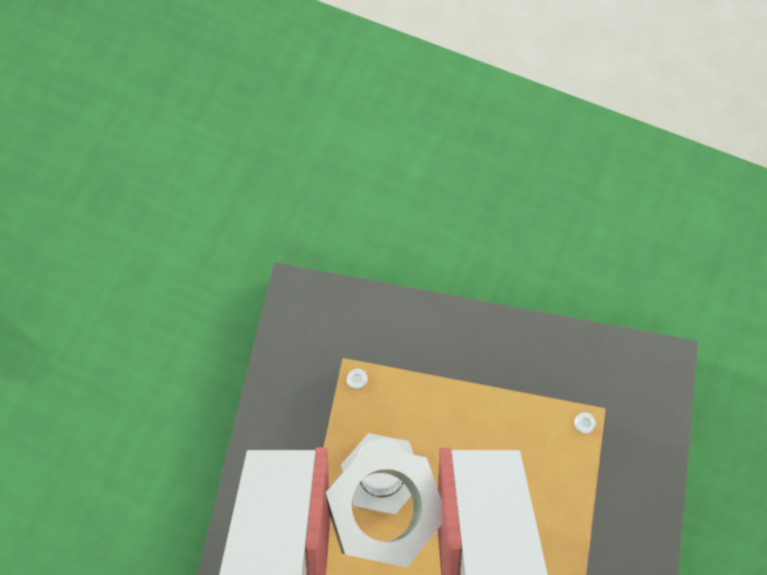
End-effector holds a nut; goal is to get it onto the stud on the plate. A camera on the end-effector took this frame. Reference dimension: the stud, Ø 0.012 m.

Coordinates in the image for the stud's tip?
(381, 463)

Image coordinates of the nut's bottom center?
(380, 507)

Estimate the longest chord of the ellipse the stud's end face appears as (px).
51 px

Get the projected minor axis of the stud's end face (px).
50 px

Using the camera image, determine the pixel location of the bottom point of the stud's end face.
(381, 488)

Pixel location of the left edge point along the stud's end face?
(356, 463)

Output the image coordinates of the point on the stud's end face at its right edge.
(406, 463)

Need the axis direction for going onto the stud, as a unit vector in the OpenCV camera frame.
[0.00, 0.29, 0.96]

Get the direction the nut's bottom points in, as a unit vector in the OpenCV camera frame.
[-0.12, 0.29, 0.95]

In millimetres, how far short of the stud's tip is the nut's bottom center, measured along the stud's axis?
Unclear from nearly end-on: probably 25 to 45 mm. A look from the side would help.

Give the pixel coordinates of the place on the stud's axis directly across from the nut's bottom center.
(381, 449)

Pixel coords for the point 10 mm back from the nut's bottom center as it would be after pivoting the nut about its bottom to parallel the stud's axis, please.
(380, 505)

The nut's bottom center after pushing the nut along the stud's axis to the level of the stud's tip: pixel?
(380, 511)

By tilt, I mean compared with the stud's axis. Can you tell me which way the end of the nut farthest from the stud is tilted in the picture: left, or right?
Right

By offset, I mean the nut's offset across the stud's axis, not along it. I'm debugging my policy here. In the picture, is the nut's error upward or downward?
Downward

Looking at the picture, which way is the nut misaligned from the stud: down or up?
Down
